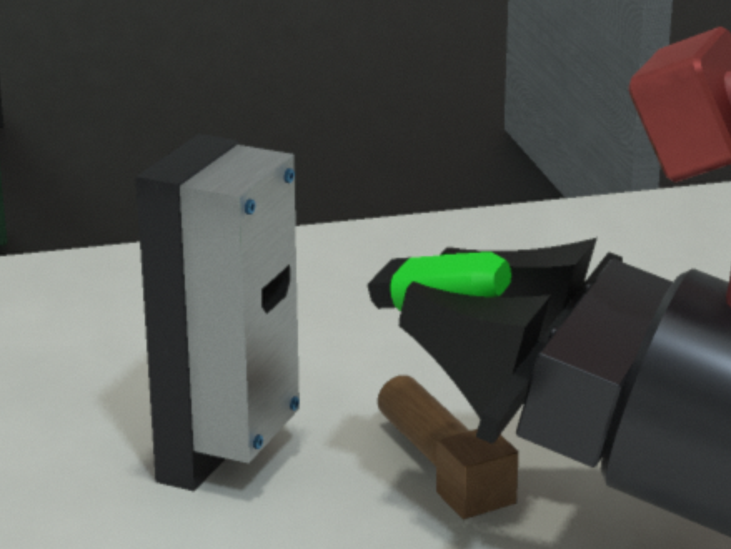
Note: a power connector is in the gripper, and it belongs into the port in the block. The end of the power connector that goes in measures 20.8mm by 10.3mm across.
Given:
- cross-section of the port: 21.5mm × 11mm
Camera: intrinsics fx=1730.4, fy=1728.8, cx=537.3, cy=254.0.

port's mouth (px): (276, 290)
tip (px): (382, 285)
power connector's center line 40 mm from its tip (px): (495, 278)
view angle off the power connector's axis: 63.9°
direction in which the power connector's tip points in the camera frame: [-0.93, 0.06, 0.36]
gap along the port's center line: 38.6 mm
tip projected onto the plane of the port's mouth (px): (275, 265)
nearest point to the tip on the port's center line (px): (382, 311)
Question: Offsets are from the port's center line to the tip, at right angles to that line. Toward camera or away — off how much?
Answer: 4.4 mm toward the camera.
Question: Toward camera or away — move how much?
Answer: 4.4 mm away from the camera.
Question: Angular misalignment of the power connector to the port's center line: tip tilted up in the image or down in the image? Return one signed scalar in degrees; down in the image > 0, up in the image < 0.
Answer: 12.9
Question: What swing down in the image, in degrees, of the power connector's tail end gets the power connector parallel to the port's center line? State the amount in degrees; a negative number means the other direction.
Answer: 12.9
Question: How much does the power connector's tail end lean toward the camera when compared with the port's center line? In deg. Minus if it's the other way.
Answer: 6.1
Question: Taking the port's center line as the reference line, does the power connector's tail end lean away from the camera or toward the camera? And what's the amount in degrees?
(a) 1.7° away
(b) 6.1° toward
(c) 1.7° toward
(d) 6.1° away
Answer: b
